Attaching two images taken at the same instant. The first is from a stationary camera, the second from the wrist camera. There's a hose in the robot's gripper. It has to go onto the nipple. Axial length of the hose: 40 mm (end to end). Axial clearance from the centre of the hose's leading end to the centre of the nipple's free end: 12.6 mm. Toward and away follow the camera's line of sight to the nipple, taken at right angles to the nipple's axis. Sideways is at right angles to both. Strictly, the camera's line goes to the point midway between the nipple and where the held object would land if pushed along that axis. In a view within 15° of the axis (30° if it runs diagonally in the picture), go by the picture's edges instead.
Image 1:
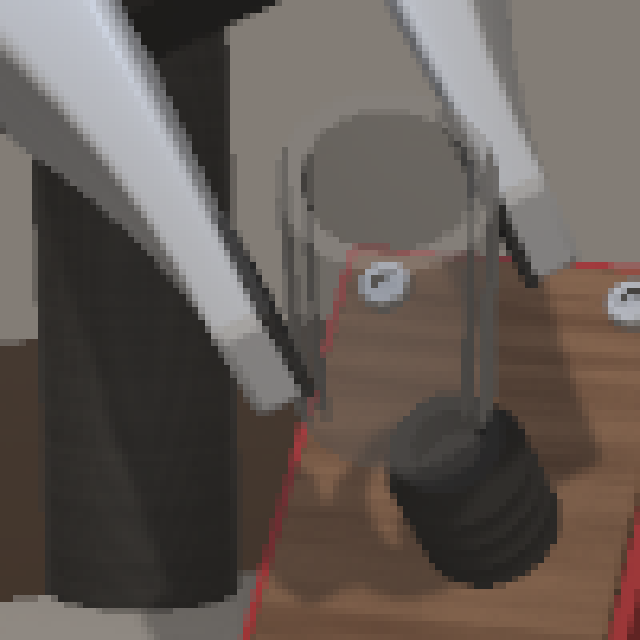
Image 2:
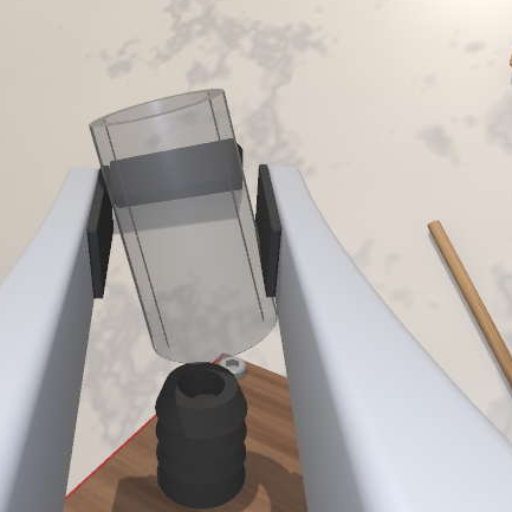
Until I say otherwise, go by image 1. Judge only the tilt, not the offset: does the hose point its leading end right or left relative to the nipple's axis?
left

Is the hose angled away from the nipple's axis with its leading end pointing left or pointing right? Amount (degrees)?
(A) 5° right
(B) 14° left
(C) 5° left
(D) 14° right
B

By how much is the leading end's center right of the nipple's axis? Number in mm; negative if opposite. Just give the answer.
-2

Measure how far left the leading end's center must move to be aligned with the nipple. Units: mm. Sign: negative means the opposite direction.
-2

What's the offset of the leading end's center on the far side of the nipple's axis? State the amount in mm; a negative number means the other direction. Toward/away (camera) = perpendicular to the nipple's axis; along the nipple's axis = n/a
1

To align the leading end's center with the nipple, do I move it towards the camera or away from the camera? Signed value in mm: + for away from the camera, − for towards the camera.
-1
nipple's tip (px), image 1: (447, 442)
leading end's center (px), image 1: (394, 385)
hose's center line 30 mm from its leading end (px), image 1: (390, 233)
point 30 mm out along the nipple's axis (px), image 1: (373, 304)
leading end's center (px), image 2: (214, 327)
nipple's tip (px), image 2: (201, 384)
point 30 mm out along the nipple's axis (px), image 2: (202, 232)
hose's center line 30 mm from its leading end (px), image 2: (171, 163)
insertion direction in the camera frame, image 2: [0.00, 0.95, 0.31]
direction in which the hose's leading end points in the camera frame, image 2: [0.24, 0.95, 0.22]
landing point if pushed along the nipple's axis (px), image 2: (214, 389)
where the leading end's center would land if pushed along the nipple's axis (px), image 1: (424, 441)
